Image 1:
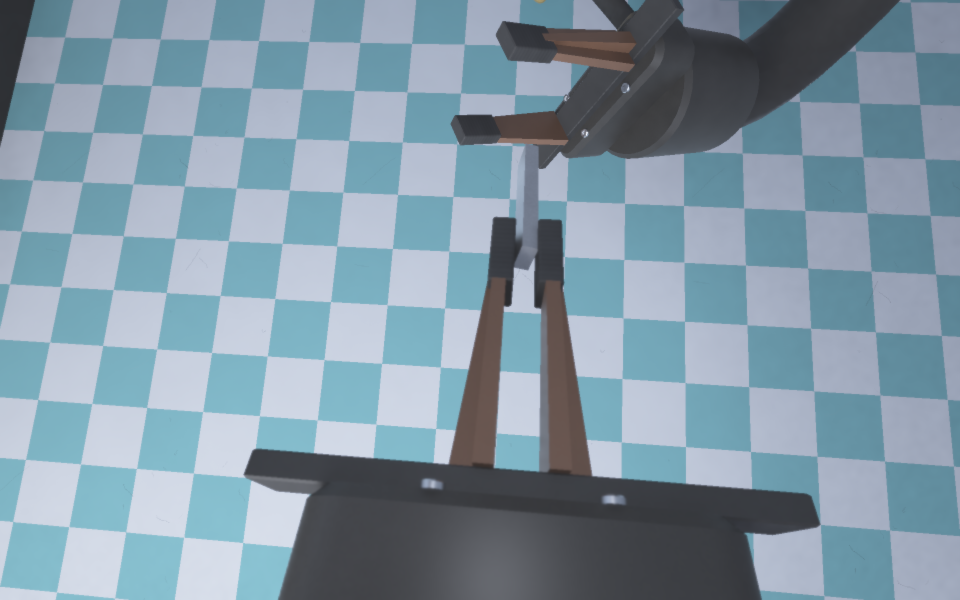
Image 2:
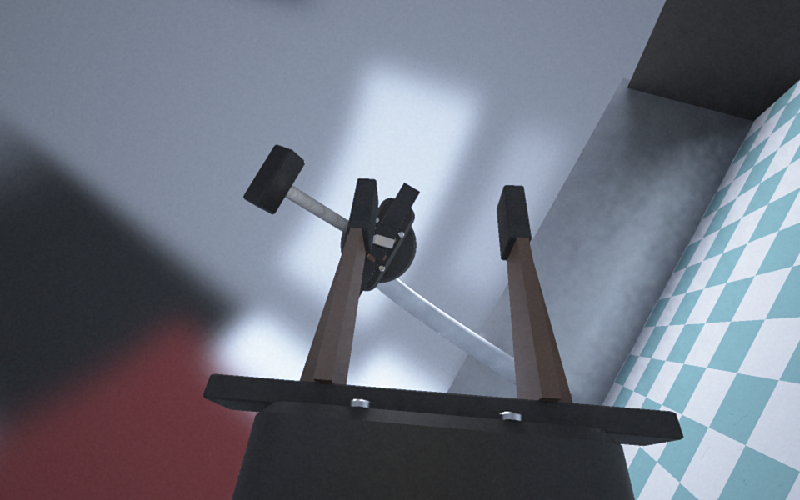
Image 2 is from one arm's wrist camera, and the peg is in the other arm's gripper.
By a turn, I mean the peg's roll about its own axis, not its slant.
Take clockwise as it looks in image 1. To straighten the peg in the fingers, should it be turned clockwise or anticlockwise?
anticlockwise
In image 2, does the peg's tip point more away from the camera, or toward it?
toward
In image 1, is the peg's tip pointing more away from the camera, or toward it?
away
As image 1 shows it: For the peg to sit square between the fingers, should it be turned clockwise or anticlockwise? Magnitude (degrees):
anticlockwise, 13 deg
